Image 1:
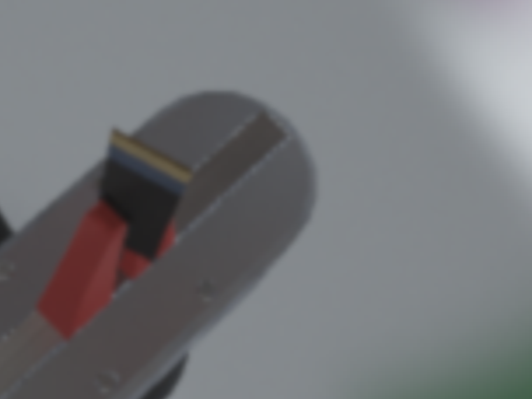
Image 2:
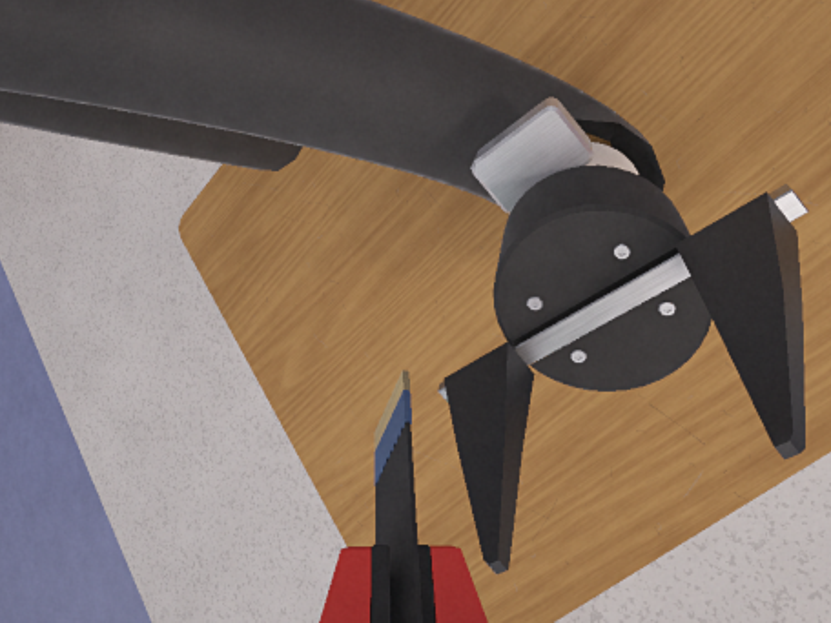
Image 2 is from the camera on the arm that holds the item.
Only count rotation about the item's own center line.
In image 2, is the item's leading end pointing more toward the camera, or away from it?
away
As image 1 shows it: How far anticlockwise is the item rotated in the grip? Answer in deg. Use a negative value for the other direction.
18
